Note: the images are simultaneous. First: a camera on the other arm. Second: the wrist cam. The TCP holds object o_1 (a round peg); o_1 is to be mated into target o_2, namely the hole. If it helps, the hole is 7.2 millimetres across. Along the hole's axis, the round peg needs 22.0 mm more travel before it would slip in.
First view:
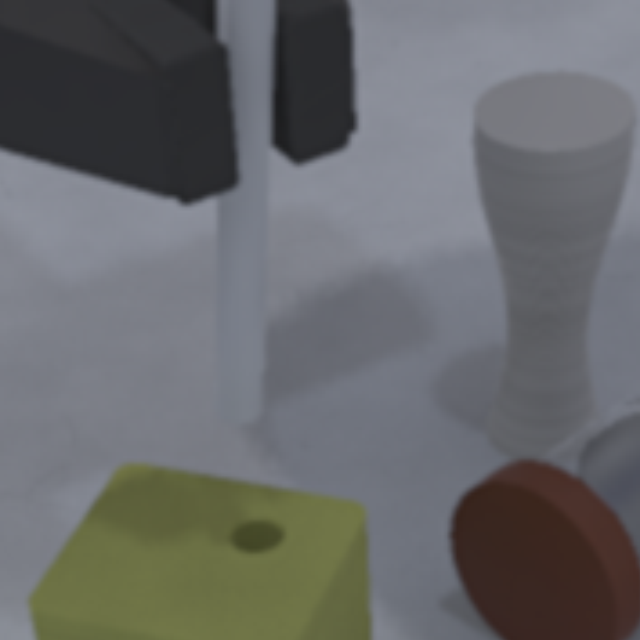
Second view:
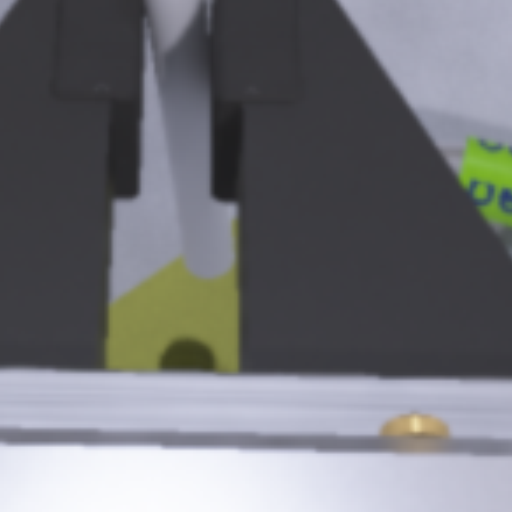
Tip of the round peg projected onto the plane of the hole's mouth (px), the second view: [204, 347]

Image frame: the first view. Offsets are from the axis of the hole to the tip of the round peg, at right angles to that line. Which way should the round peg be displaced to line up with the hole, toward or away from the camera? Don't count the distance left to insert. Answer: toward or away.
away

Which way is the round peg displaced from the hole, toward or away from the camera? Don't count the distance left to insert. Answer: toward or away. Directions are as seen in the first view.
toward
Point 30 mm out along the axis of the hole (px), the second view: [192, 235]
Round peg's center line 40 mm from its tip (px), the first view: [244, 106]
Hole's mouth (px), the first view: [256, 534]
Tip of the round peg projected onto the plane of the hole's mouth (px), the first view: [251, 548]
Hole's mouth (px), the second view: [188, 362]
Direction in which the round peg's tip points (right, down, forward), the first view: [-0.03, 0.69, 0.72]
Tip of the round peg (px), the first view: [237, 410]

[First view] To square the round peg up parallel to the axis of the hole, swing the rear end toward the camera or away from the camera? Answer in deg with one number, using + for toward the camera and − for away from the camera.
1
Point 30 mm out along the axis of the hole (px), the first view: [238, 342]
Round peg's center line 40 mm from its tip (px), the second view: [179, 33]
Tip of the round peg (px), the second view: [208, 256]

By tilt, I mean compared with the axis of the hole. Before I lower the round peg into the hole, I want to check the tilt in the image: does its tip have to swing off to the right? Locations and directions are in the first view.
Yes

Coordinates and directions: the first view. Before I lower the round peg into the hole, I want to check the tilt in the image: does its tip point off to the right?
No

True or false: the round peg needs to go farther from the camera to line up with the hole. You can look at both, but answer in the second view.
False

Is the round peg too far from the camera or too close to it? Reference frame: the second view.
Too far from the camera, by 2.3 mm.
